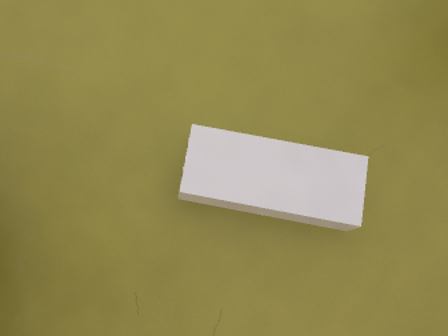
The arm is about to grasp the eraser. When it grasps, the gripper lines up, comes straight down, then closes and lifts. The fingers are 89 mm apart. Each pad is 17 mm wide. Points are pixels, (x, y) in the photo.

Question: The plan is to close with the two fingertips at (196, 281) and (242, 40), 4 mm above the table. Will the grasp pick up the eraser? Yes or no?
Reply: Yes
